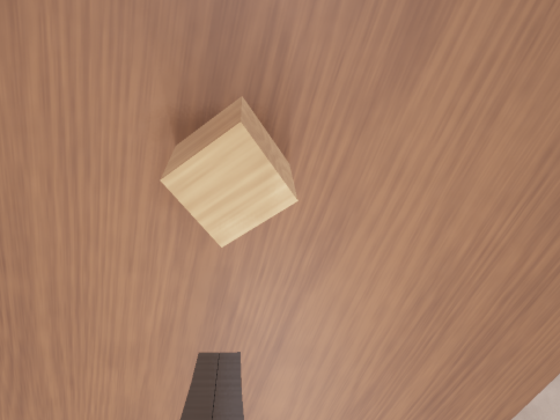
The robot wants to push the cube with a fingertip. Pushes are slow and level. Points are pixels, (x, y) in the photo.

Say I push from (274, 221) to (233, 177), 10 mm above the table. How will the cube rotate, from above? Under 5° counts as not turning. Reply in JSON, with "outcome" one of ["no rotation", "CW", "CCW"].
{"outcome": "CW"}
